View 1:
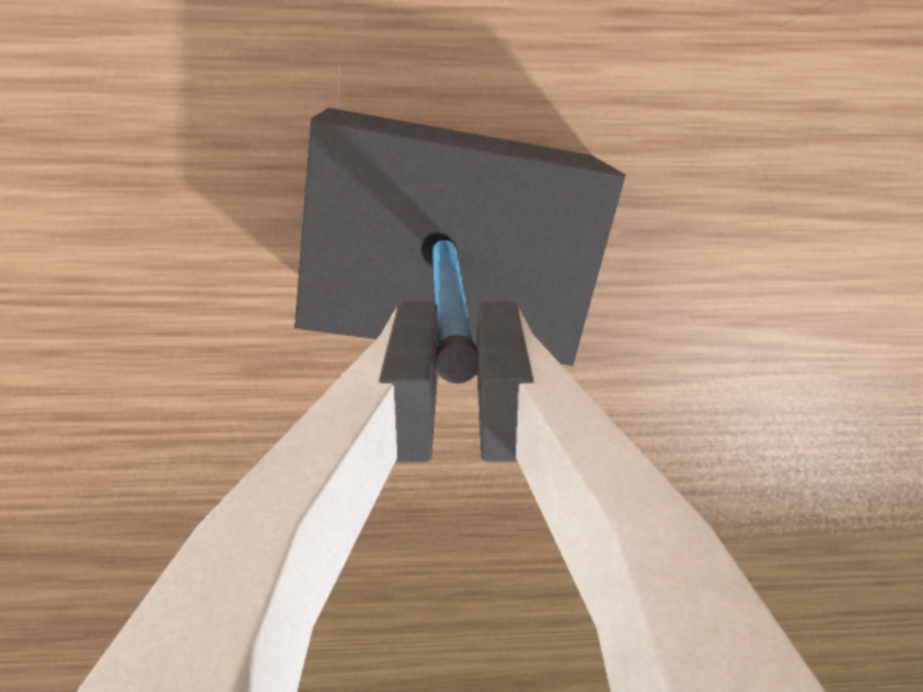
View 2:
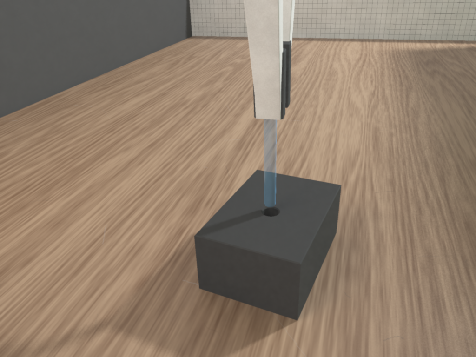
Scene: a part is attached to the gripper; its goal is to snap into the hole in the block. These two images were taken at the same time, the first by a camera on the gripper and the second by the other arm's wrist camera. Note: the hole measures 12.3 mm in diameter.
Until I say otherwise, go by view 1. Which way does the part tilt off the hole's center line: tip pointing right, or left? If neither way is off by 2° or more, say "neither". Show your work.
Tip at (444, 251)
50 mm back along its center line: (450, 300)
If it were straight, that would be at (451, 300)
The difference has a component of 1.2 px left
At about 3.51 px/mm, that's 1.2 / 3.51 = 0.3 mm
Its tail end leans asin(0.3 / 50) = 0° that way
So: neither

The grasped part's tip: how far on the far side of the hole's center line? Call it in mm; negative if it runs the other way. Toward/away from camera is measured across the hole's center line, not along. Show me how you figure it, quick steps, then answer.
View 1: tip at (444, 251), hole at (438, 250)
View 2: tip at (270, 204), hole at (270, 211)
Let g be the gap along the axis, d the offset away from view 1's camera, and s the offset to the right in view 1
s ≈ 2.2 mm
In view 1 it looks 0.6 mm out along the axis: 0.28 g + 0.96 d - 0.02 s = 0.6
In view 2 it looks 5.1 mm out along the axis: 0.84 g - 0.04 d + 0.53 s = 5.1
Solving: g = 4.7 mm, d = -0.7 mm
So: -0.7

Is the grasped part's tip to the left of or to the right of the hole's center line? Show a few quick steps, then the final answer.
Tip at (444, 251), hole at (438, 250)
Gap along the axis ≈ 4.7 mm
Pushed straight in, it lands at (443, 247)
Its miss has a component of 6.0 px right
Scale that way ≈ 2.76 px/mm
Offset = 6.0 / 2.76 = 2.2 mm
So: right

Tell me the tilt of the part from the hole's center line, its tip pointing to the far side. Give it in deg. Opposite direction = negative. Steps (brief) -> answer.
Tip at (444, 251)
50 mm back along its center line: (450, 300)
If it were straight, that would be at (451, 300)
The difference has a component of 0.4 px to the near side
At about 3.29 px/mm, that's 0.4 / 3.29 = 0.1 mm
Its tail end leans asin(0.1 / 50) = 0° that way
So: 0
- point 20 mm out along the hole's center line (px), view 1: (439, 266)
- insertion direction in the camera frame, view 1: [-0.07, -0.41, 0.91]
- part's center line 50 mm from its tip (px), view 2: (270, 142)
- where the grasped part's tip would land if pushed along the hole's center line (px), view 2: (269, 209)
